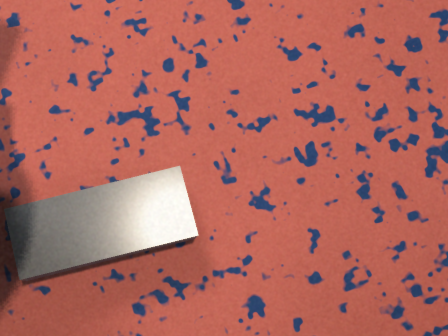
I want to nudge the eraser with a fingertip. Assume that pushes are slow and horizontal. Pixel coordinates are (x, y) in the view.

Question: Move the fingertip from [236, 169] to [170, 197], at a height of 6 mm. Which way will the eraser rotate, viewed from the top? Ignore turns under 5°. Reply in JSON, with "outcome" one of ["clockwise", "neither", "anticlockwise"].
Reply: {"outcome": "neither"}
